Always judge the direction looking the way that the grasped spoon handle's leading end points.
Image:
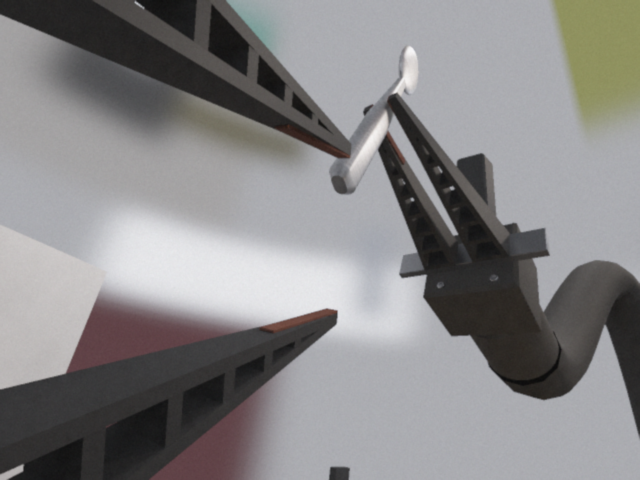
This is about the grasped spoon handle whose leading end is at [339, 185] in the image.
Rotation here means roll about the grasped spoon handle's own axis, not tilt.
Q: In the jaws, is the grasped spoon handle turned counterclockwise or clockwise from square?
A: Counterclockwise
